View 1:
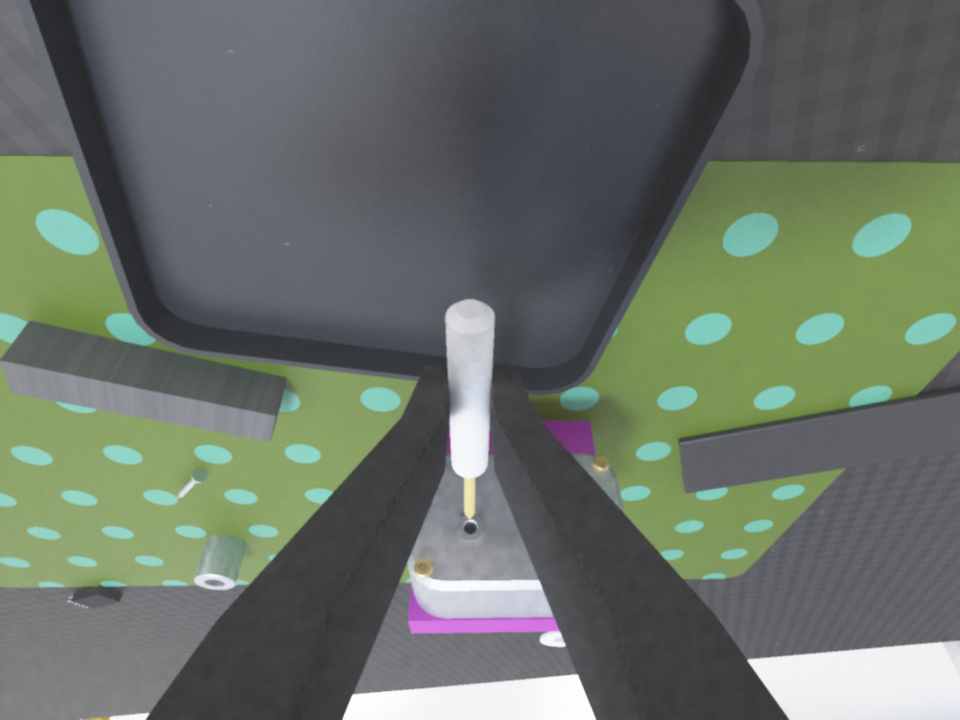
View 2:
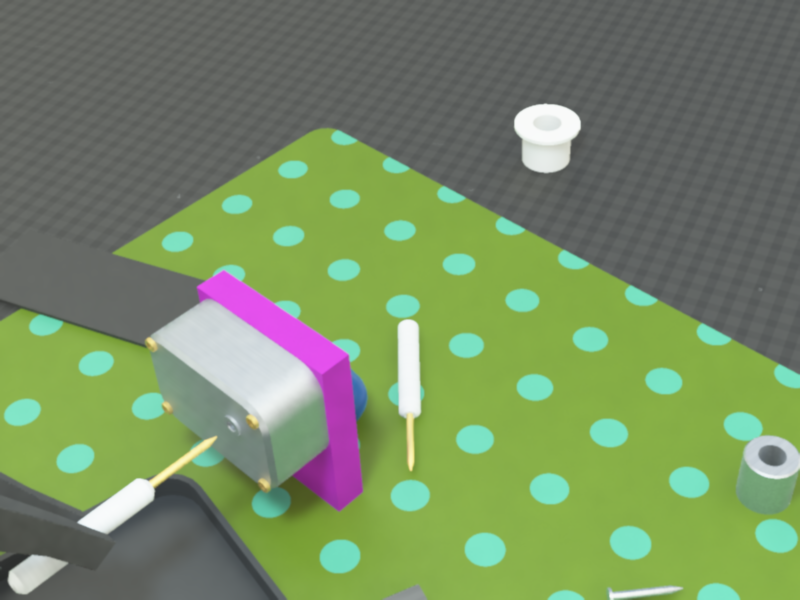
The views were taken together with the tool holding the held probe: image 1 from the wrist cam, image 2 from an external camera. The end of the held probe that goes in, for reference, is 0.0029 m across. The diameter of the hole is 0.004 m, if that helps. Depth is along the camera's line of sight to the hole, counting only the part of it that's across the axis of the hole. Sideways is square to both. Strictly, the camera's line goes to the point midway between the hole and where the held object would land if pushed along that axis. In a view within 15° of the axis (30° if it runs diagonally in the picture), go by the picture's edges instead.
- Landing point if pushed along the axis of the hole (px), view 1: (469, 528)
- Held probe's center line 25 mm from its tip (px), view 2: (161, 477)
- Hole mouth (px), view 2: (231, 426)
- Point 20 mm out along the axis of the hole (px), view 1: (470, 495)
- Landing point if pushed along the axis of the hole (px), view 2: (231, 426)
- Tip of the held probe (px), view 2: (216, 436)
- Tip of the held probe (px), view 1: (469, 518)
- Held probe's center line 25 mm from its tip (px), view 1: (469, 475)
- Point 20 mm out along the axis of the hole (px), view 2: (187, 458)
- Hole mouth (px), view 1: (470, 527)
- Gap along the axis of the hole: 0.68 cm
